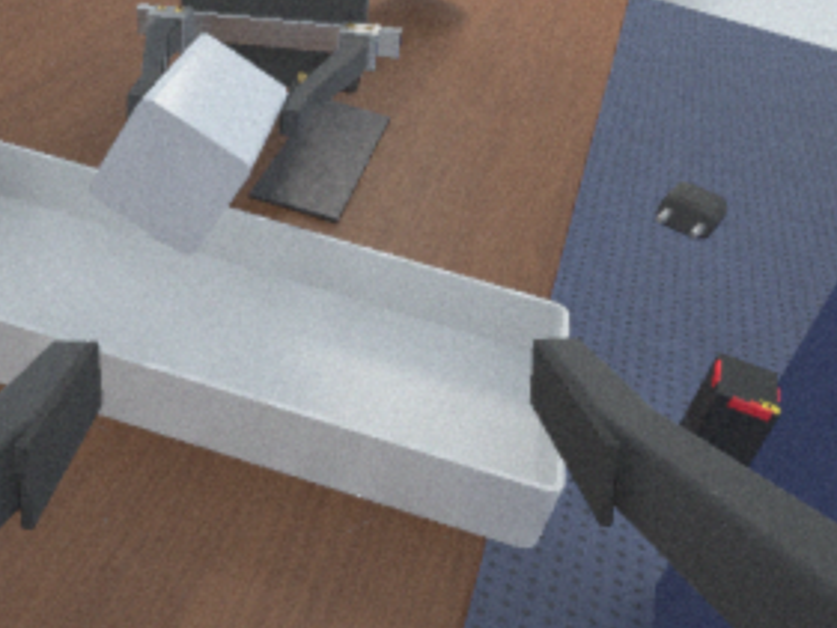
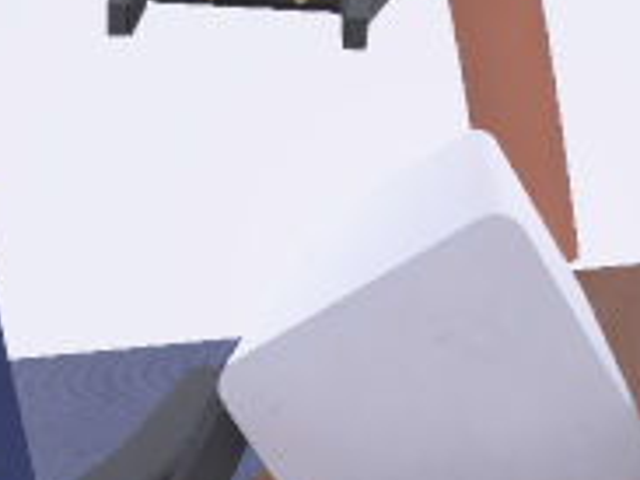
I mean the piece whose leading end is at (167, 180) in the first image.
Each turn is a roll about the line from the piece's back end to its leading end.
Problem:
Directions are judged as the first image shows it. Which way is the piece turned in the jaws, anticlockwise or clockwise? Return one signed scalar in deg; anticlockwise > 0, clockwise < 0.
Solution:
-30
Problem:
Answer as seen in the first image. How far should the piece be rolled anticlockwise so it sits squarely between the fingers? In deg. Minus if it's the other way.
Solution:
30
